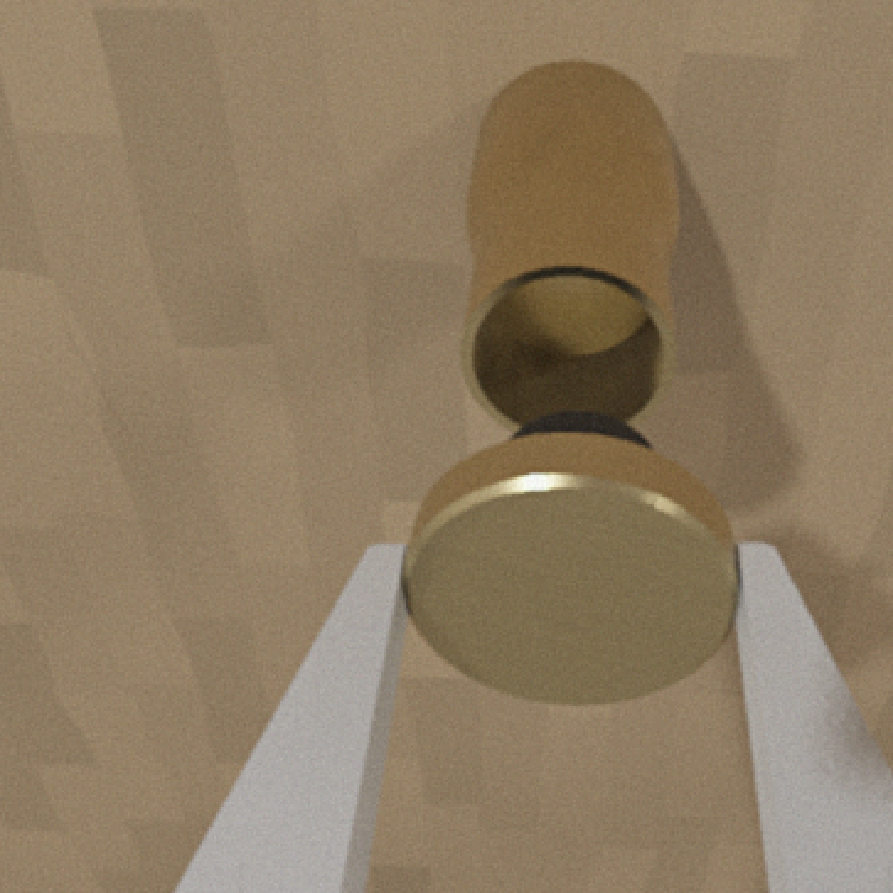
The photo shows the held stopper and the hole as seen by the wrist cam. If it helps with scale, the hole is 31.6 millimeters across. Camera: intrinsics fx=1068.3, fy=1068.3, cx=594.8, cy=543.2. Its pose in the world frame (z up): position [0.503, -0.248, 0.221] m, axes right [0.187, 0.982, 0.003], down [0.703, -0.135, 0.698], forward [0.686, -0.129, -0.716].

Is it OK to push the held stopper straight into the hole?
Not yet. Tilt the held stopper's back end 2° to the right, pivoting on its leading end. Move the held stopper 0.2 cm to the left and 0.1 cm toward the viewer. Then guide it straight in.

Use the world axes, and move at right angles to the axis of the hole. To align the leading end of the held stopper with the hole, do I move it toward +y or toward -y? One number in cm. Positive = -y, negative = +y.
0.2

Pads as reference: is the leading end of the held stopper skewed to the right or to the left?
right

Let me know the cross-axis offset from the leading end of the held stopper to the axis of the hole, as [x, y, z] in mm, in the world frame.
[-1.6, -1.7, 0.0]

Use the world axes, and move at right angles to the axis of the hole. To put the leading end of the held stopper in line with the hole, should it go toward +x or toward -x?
-x

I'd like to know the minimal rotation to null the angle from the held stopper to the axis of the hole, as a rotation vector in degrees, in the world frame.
[-2, 0, 0]
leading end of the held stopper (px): (579, 475)
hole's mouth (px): (568, 362)
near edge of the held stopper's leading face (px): (581, 410)
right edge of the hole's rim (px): (664, 364)
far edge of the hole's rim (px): (567, 437)
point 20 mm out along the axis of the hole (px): (566, 438)
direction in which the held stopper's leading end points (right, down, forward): [0.04, -0.70, 0.71]
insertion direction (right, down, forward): [0.00, -0.70, 0.72]
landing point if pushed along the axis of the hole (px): (580, 368)
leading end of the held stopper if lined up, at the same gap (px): (565, 469)
